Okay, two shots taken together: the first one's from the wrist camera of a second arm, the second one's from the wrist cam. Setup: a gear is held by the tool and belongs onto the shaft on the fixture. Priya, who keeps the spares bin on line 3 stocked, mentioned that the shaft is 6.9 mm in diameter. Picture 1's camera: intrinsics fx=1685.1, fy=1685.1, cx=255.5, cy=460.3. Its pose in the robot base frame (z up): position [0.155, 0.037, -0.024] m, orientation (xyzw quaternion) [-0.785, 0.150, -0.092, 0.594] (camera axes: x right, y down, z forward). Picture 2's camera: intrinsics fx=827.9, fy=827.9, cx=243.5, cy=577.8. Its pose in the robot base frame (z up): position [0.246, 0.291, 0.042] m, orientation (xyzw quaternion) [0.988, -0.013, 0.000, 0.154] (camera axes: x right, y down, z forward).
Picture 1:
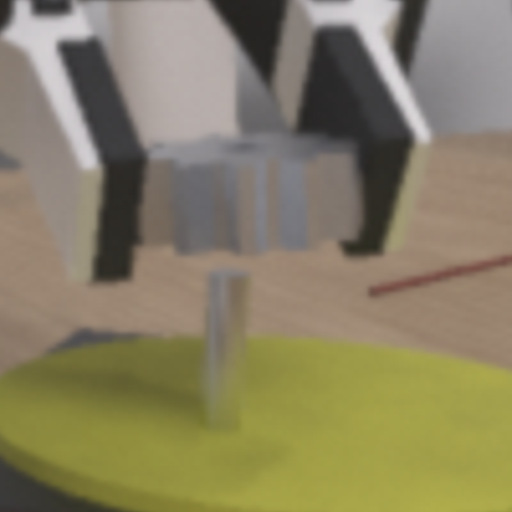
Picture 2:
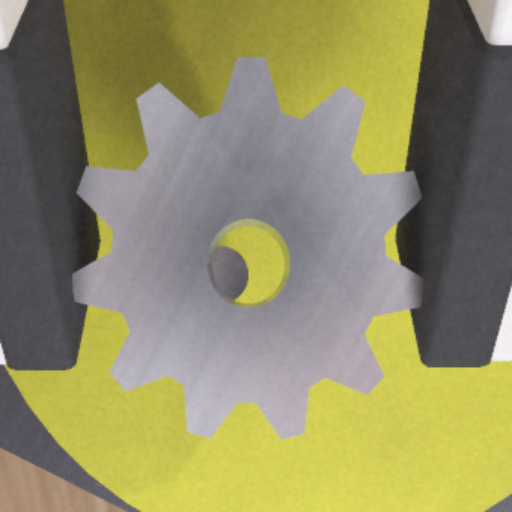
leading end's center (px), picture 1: (245, 233)
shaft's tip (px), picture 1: (229, 273)
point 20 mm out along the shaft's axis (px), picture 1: (236, 150)
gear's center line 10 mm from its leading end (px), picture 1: (244, 172)
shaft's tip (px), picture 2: (221, 275)
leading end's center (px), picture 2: (248, 265)
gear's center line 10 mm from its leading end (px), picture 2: (248, 264)
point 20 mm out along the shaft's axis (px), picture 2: (234, 276)
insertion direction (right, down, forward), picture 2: [-0.09, -0.35, 0.93]
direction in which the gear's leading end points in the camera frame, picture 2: [0.00, -0.34, 0.94]
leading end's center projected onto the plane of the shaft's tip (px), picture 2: (243, 265)
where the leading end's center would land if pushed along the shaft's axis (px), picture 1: (243, 271)

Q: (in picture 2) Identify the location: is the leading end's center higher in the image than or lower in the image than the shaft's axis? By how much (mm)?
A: 1.1 mm higher

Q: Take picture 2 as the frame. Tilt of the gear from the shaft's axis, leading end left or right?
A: right

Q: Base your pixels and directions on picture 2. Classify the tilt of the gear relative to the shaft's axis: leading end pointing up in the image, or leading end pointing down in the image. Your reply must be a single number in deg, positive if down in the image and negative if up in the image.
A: 0.4

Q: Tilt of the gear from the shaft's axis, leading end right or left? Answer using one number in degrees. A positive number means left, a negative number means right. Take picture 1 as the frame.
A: -5.4

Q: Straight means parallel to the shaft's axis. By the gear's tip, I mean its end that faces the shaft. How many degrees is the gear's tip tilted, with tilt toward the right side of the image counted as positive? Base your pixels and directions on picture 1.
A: 5.4°

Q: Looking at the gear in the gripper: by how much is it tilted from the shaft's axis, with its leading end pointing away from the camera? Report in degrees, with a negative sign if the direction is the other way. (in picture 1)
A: 1.4
